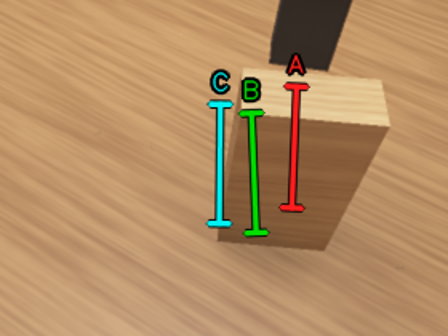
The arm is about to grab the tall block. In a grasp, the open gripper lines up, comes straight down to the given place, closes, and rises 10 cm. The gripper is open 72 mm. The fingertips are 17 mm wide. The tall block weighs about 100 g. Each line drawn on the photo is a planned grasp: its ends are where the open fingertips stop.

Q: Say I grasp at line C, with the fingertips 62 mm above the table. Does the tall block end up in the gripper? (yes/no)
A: yes
